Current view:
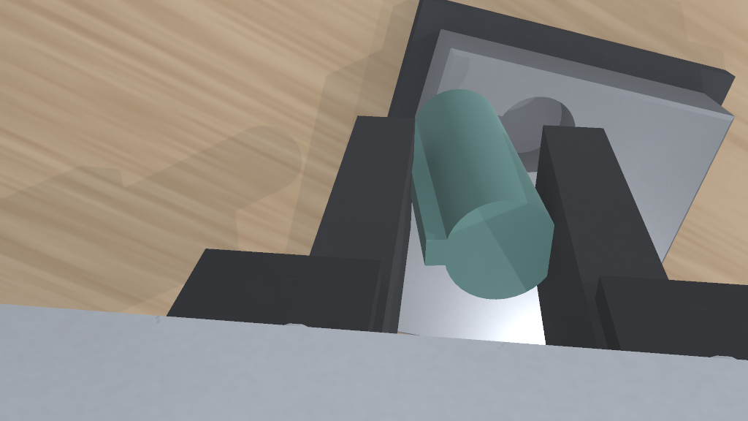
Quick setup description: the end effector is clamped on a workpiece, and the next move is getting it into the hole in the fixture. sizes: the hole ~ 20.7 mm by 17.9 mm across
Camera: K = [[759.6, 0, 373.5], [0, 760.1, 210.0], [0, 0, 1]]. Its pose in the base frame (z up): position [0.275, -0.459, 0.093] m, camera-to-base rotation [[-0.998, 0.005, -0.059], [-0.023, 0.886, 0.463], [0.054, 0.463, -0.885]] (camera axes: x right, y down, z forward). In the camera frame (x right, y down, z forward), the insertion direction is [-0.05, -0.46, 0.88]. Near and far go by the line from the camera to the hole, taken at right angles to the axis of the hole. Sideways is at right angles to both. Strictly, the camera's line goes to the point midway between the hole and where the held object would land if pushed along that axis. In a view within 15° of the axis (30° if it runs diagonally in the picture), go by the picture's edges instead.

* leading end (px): [455, 129]
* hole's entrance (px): [535, 135]
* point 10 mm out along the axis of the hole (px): [546, 153]
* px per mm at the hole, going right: 4.7
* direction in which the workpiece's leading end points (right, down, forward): [-0.05, -0.48, 0.88]
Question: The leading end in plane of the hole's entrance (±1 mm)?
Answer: no
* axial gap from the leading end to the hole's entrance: 11.0 mm
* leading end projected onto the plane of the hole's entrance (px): [448, 110]
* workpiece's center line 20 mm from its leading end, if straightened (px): [472, 170]
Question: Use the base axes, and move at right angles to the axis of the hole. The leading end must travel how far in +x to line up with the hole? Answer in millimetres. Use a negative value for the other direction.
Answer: -19.7
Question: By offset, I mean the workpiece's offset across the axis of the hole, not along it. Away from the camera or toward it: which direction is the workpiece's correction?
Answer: Away from the camera.
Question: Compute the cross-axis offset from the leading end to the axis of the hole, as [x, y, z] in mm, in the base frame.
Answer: [-19.7, 5.7, 0.0]
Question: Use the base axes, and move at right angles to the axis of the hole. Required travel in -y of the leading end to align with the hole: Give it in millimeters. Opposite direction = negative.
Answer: -5.7
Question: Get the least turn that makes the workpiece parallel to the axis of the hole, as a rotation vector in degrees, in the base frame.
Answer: [1, 0, 0]
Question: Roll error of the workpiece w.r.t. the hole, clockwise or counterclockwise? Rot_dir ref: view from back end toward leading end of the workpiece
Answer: counterclockwise
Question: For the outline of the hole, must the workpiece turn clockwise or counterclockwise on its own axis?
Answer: clockwise
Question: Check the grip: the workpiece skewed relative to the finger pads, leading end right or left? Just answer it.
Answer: left
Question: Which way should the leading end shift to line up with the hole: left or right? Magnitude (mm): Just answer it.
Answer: 14.0 mm right
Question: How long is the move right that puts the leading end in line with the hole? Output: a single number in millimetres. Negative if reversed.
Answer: 14.0
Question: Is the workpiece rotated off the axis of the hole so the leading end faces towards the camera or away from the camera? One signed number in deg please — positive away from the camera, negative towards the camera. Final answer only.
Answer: -1
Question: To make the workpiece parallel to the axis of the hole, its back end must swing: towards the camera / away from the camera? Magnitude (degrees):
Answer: 1° towards
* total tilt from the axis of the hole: 1°
